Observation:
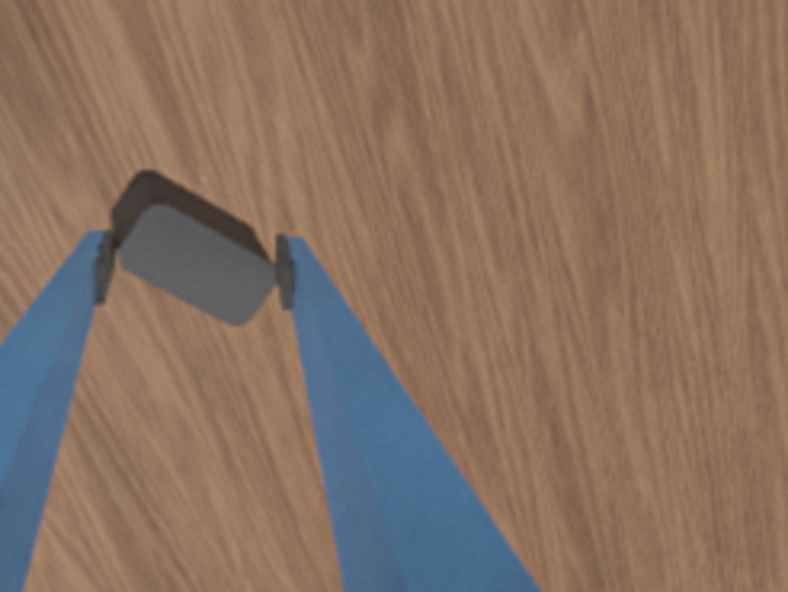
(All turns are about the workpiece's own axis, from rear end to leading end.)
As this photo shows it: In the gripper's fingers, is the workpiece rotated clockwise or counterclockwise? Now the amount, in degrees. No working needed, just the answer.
Clockwise, 31 degrees
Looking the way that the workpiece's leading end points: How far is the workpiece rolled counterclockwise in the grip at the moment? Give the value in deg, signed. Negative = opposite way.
-31
